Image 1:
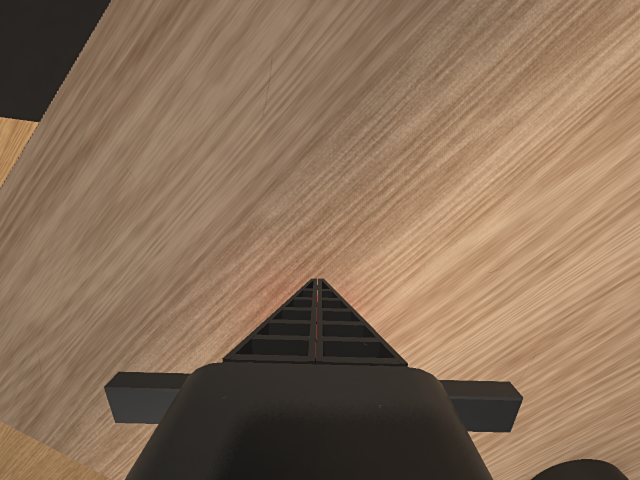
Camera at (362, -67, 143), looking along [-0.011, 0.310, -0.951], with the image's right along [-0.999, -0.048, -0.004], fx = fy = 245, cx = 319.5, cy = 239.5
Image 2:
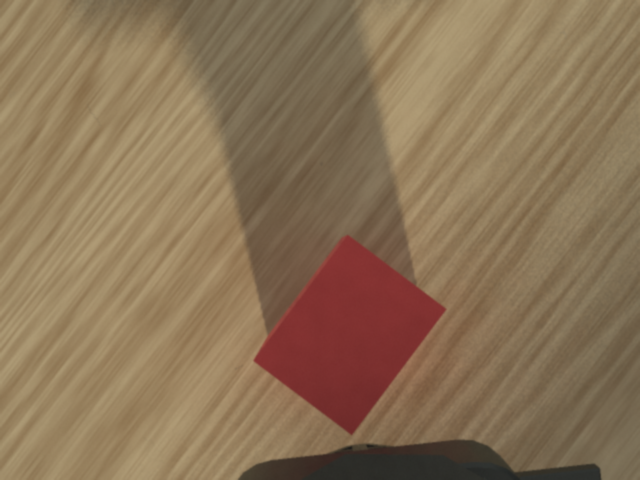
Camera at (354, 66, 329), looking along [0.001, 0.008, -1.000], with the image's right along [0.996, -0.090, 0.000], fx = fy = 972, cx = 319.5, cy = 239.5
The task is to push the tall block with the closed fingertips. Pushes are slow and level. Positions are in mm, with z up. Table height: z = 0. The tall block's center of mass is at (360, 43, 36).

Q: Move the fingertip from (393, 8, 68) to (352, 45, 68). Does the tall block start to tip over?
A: Yes.

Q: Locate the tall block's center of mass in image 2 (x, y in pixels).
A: (346, 324)
